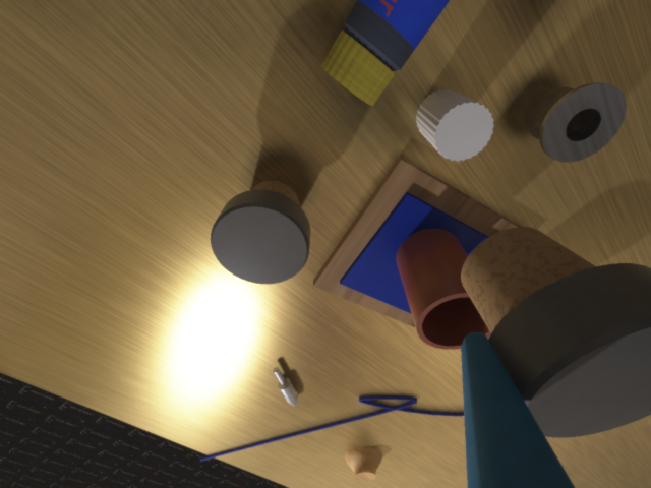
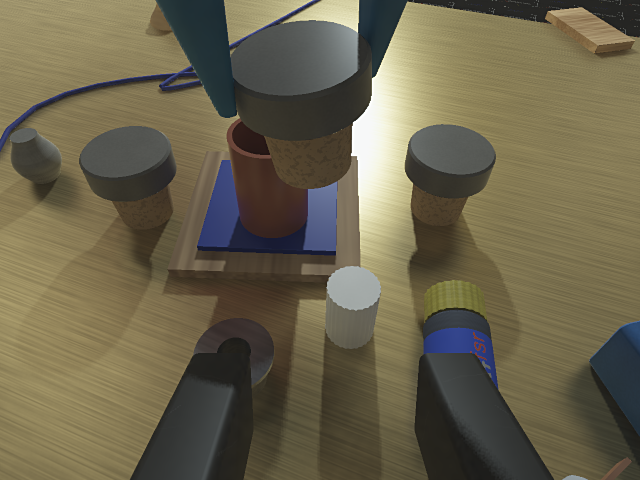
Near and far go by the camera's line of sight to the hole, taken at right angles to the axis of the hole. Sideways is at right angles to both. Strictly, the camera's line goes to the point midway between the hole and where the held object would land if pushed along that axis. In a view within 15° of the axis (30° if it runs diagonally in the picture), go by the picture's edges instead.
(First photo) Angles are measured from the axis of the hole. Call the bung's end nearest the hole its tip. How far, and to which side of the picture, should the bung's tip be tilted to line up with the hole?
5.9° to the right

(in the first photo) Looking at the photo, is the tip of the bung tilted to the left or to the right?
To the left.

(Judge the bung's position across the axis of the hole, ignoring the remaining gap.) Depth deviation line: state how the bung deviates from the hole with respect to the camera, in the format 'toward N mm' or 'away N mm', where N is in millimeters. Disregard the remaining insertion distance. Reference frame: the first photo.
toward 32.6 mm

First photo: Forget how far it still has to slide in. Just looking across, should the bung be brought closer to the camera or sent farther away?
farther away

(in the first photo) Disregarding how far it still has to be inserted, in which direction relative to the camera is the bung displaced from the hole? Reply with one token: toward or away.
toward

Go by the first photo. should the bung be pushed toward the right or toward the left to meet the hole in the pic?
toward the left

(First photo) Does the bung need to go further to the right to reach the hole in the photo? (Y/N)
N
